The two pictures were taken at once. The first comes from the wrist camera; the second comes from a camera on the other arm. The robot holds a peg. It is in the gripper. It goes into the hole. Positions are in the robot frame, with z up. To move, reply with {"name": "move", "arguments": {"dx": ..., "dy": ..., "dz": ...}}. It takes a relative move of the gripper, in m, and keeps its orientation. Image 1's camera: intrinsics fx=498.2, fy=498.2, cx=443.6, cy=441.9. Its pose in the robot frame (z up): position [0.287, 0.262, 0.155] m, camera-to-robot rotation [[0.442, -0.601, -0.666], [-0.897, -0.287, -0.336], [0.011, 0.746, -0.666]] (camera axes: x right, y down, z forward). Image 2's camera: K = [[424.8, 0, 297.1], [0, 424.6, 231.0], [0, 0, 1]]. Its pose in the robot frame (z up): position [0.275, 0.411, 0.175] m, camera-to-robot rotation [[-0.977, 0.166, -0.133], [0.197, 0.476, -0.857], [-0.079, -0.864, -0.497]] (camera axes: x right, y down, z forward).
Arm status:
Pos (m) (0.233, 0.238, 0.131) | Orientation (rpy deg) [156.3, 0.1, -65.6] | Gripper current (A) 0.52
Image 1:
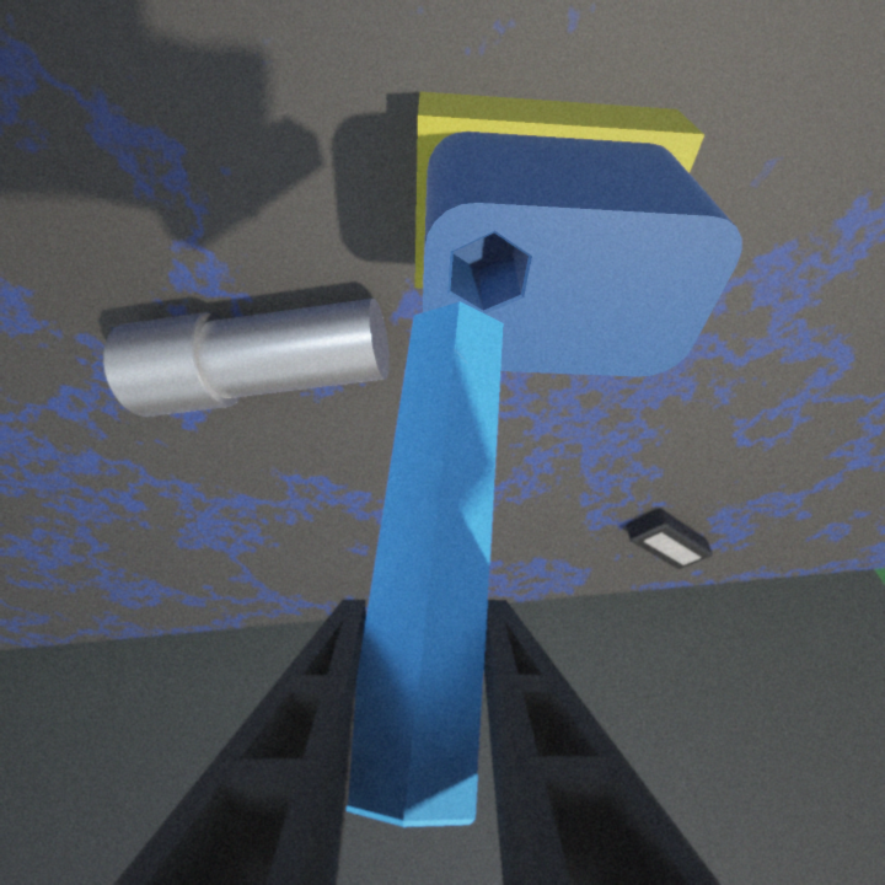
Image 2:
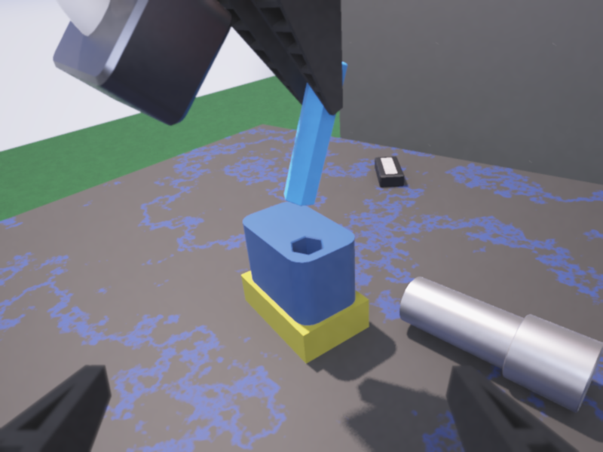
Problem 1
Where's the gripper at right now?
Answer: (0.233, 0.238, 0.131)
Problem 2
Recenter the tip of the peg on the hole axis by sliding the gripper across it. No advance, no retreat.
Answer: {"name": "move", "arguments": {"dx": -0.004, "dy": -0.010, "dz": 0.000}}
